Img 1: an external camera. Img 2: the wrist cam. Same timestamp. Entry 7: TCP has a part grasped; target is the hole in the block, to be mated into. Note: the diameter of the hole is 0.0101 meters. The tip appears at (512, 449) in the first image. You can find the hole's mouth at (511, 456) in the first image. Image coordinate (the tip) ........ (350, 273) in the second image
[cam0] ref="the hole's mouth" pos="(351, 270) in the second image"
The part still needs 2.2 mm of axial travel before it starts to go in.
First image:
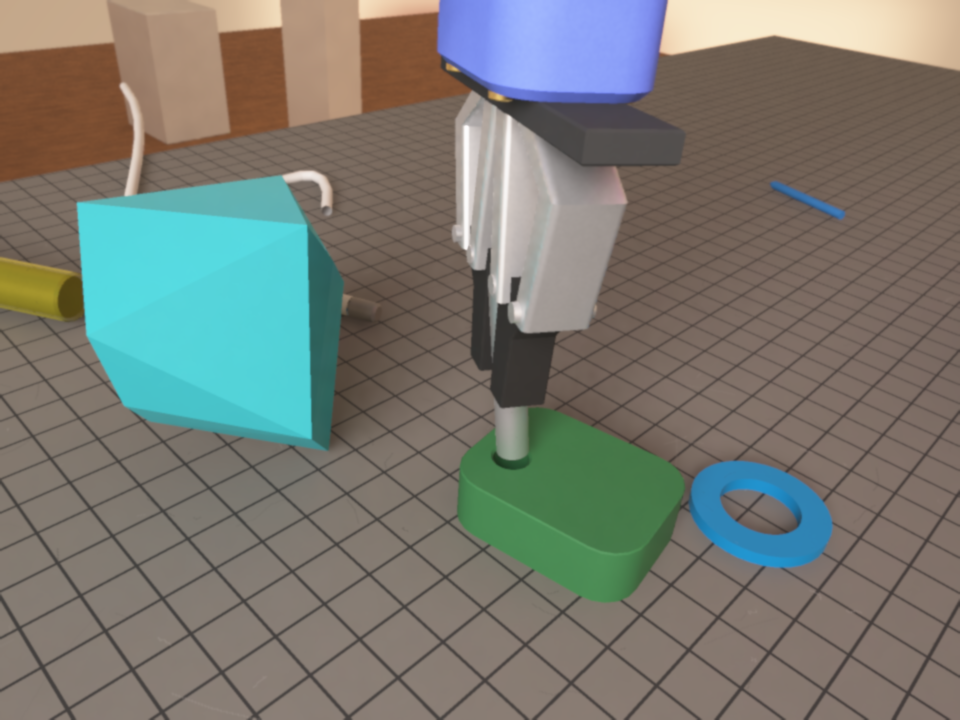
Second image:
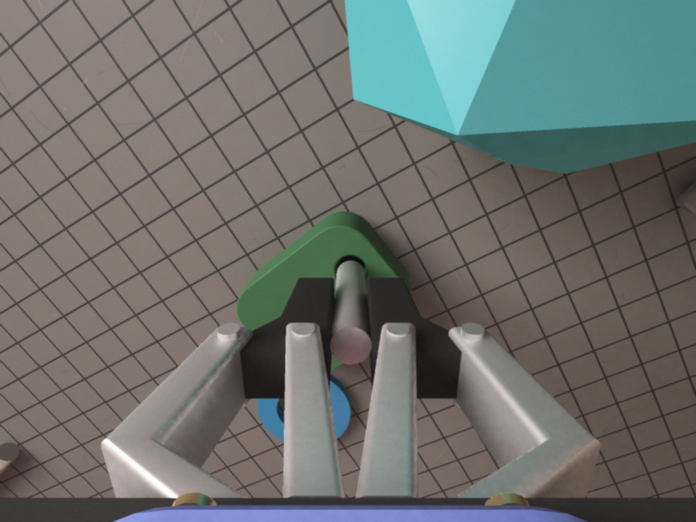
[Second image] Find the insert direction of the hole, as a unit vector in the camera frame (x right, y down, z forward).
[0.07, -0.37, 0.93]
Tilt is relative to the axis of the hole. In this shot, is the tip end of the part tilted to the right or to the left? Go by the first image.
It's tilted to the right.
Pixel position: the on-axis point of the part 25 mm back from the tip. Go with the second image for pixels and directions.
(350, 302)
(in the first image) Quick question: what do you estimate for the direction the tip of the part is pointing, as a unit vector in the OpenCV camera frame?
[0.05, 0.86, 0.51]
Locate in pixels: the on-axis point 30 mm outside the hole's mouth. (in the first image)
(521, 366)
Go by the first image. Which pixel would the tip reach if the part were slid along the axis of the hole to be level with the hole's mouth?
(512, 455)
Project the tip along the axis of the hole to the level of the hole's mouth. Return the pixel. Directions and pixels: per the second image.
(351, 271)
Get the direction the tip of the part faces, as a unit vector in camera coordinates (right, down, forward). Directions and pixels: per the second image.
[0.00, -0.28, 0.96]
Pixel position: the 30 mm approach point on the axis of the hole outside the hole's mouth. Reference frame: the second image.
(343, 314)
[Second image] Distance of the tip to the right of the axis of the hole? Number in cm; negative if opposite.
0.01
